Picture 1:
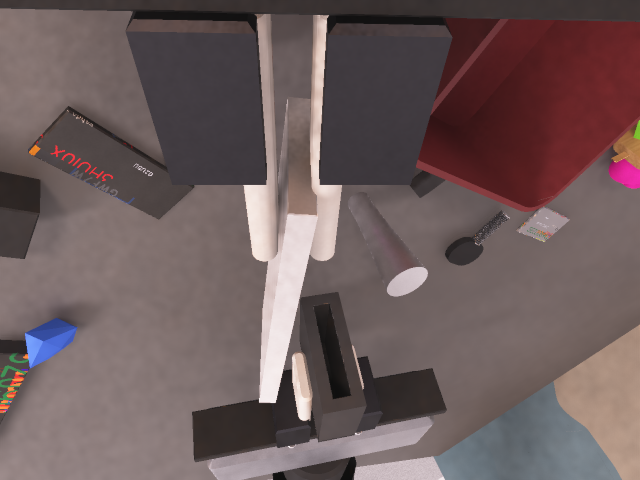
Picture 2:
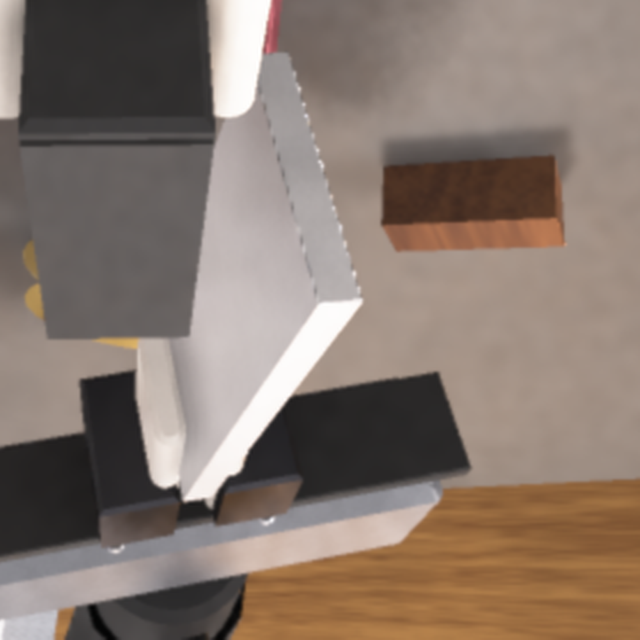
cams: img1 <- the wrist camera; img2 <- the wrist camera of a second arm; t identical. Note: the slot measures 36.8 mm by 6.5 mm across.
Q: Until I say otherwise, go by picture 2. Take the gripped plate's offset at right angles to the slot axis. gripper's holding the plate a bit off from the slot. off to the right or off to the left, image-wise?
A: to the right

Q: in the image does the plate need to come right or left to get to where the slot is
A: left

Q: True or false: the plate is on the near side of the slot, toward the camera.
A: False

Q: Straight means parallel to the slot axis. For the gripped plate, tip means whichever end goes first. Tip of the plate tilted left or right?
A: Right

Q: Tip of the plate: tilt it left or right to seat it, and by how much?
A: Left by 7.0°

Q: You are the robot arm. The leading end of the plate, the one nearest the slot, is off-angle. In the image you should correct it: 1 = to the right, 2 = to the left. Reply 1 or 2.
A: 2
